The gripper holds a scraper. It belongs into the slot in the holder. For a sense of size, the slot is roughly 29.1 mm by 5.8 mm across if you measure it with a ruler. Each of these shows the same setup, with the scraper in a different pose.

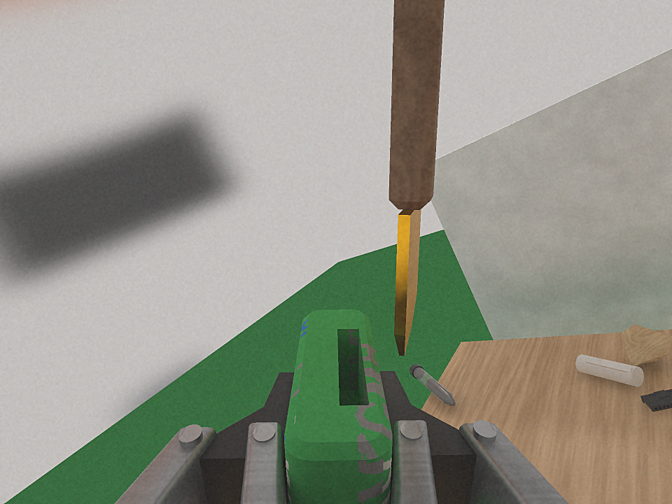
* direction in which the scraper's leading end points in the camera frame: [0.01, 0.97, 0.25]

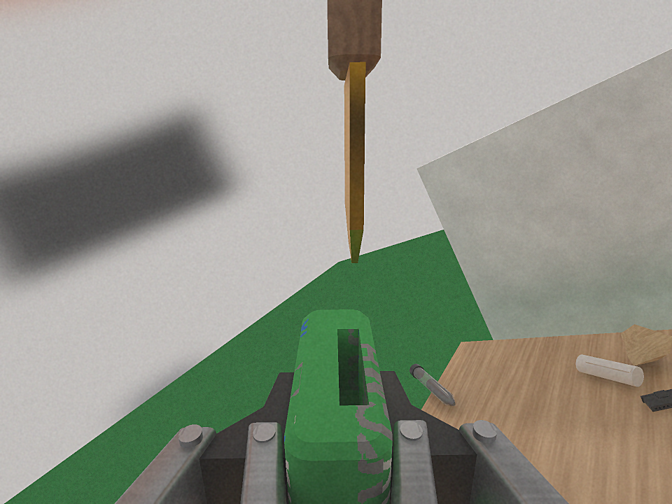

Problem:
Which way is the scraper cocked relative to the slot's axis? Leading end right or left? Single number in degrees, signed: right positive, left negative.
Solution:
0
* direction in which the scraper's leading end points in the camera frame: [0.01, 0.95, 0.31]

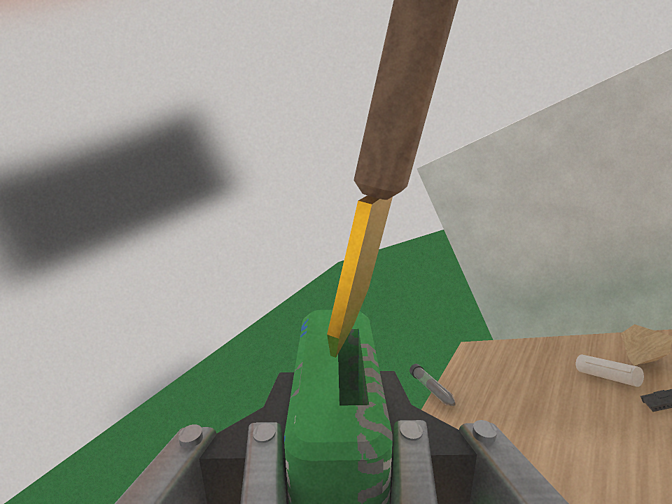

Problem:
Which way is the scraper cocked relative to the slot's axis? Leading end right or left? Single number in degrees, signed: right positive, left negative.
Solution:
-13
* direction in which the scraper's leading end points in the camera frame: [-0.20, 0.92, 0.33]

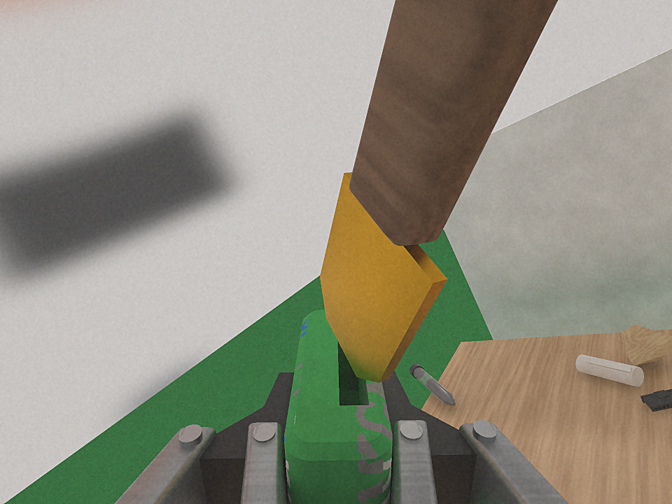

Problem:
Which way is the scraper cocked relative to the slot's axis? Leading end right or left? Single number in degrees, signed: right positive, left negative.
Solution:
-12
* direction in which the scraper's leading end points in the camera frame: [-0.19, 0.73, 0.66]

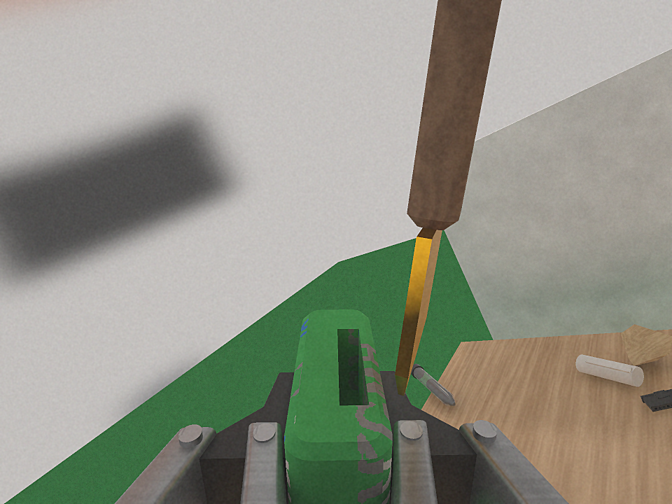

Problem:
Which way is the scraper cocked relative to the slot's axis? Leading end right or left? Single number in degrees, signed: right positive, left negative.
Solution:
-5
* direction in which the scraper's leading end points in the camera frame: [-0.08, 0.95, 0.31]
